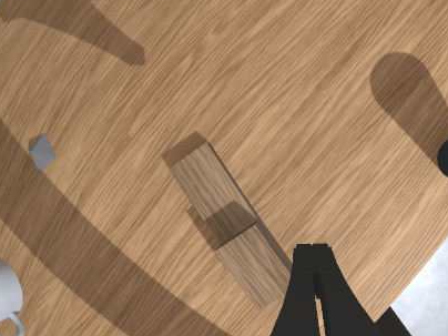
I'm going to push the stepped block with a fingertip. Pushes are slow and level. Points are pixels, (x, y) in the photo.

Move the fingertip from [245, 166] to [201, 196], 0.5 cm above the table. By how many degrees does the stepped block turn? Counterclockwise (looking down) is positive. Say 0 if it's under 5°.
30
